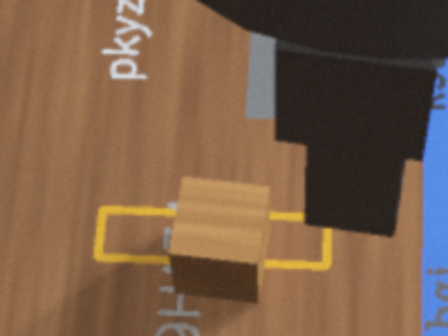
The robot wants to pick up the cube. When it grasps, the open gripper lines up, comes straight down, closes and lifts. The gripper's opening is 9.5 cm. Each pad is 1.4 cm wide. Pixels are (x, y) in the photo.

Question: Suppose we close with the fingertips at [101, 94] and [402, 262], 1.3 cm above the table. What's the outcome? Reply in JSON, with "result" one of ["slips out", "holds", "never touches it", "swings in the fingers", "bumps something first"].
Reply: {"result": "slips out"}
